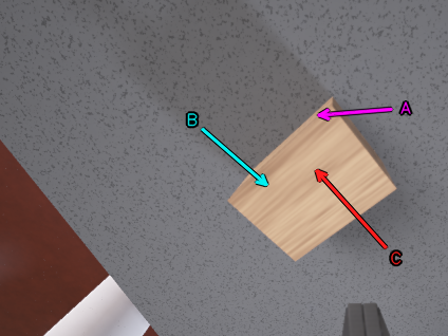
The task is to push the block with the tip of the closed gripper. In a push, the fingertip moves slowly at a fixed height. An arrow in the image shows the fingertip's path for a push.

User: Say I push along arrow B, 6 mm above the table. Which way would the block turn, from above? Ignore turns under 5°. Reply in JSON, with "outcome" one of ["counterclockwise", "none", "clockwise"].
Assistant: {"outcome": "counterclockwise"}
